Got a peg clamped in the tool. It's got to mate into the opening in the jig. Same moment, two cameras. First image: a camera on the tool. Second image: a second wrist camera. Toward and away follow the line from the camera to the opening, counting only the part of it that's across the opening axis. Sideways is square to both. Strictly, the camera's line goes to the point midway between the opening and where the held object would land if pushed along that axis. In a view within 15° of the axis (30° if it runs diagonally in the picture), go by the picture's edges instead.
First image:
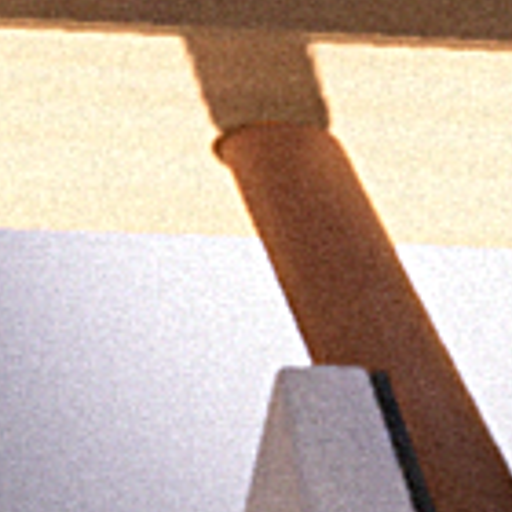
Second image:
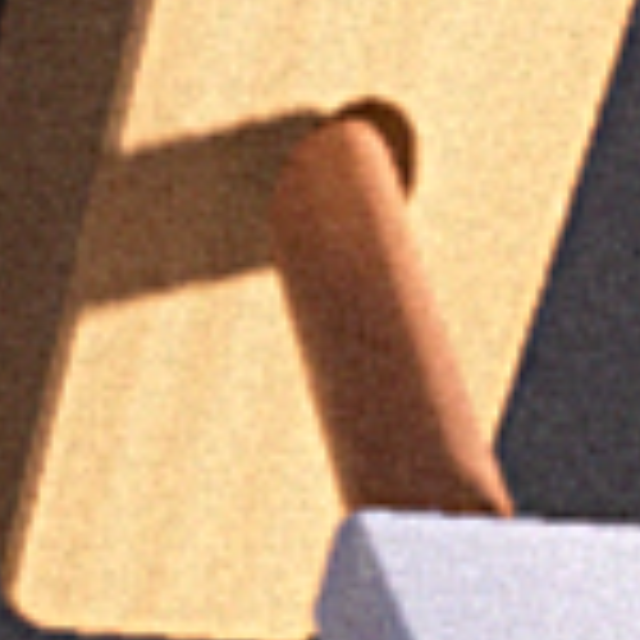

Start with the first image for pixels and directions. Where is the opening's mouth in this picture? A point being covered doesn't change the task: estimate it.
[273, 149]
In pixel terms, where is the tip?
[281, 146]
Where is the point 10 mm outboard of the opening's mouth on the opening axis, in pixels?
[299, 226]
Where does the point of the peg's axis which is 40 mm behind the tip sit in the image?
[443, 492]
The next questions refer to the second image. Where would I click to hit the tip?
[327, 201]
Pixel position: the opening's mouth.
[350, 184]
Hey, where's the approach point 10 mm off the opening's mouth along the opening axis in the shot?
[402, 319]
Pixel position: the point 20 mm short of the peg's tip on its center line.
[411, 470]
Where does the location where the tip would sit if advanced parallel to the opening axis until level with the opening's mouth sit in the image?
[319, 181]
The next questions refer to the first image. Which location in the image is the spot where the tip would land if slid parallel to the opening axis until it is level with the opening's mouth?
[277, 135]
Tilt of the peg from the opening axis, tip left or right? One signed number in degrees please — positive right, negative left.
-5
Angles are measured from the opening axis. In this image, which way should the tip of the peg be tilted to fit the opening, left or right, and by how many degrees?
Right, 5 degrees
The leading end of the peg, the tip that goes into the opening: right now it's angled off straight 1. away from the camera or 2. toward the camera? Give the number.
1
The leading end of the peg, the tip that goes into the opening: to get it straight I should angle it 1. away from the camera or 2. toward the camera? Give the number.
2
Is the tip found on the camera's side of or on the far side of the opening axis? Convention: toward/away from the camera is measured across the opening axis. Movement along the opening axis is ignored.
Camera's side
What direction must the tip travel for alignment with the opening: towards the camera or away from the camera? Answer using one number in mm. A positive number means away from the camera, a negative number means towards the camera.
2
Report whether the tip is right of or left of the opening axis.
Right
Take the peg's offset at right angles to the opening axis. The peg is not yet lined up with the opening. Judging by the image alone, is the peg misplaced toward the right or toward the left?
Toward the right
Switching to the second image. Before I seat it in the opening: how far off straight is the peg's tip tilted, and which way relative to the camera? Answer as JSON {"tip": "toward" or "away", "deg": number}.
{"tip": "away", "deg": 5}
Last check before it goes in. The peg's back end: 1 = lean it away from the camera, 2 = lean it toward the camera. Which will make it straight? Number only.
1
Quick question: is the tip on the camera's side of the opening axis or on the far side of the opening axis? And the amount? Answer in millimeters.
Camera's side, 1 mm
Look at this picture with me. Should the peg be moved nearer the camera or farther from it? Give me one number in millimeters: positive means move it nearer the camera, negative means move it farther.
-1 mm
